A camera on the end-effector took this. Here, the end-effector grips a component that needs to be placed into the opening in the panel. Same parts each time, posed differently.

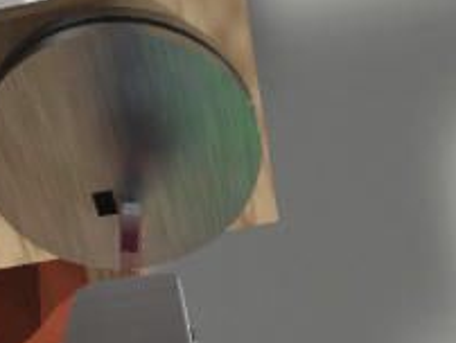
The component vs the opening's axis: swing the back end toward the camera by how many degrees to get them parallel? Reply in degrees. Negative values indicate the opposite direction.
4
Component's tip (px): (130, 211)
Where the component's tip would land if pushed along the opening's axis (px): (130, 210)

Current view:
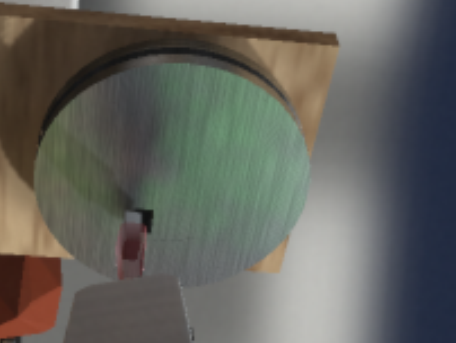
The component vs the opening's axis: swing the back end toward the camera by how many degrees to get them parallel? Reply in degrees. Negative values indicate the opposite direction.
0
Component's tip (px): (131, 221)
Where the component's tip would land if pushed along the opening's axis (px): (131, 216)

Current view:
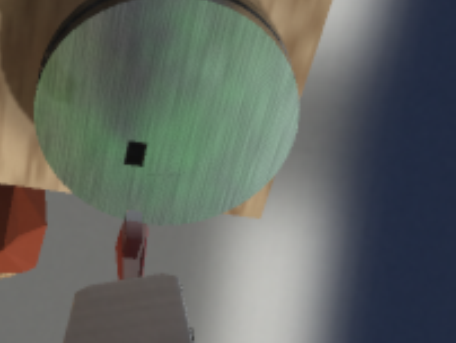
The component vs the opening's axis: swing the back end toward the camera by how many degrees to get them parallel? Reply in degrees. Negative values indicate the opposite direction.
1
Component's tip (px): (132, 219)
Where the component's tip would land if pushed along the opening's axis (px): (132, 170)
